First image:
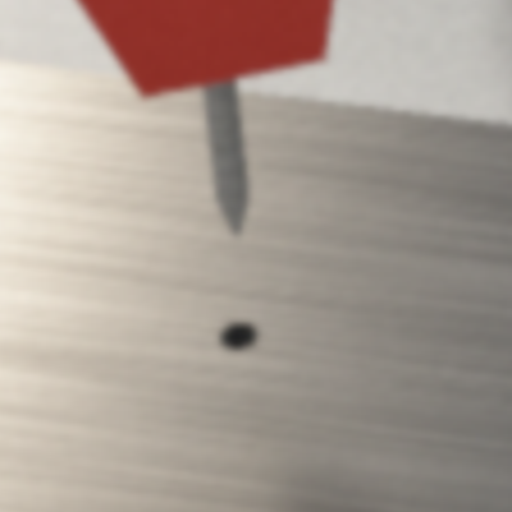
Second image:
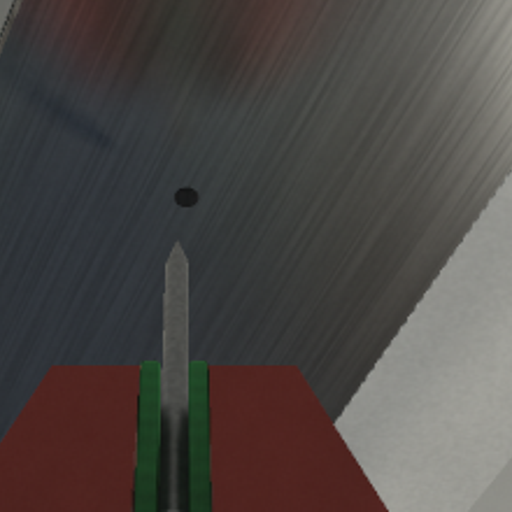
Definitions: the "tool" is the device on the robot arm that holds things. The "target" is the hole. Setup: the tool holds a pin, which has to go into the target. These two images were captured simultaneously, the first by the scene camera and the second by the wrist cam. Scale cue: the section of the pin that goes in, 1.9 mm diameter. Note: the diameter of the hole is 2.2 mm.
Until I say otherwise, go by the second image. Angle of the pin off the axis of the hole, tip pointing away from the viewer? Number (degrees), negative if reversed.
0
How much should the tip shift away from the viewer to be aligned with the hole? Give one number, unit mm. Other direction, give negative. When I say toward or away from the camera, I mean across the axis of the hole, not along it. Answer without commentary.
1
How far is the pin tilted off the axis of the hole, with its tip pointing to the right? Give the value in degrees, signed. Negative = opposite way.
0
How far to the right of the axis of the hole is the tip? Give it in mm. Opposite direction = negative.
-1
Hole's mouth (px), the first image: x=238, y=336
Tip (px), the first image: x=237, y=236
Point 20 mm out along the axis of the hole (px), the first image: x=206, y=56
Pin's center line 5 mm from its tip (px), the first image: x=229, y=166
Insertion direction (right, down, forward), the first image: [-0.01, 0.82, 0.58]
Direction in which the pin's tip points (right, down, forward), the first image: [-0.01, 0.82, 0.58]
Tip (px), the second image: x=177, y=242
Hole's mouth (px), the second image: x=186, y=197
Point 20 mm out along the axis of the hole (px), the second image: x=185, y=377
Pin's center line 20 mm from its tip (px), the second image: x=174, y=452
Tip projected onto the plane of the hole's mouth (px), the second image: x=178, y=192
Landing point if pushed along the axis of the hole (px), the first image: x=247, y=325
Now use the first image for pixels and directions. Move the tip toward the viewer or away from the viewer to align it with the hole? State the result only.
Toward
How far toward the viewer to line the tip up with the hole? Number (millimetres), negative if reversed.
1
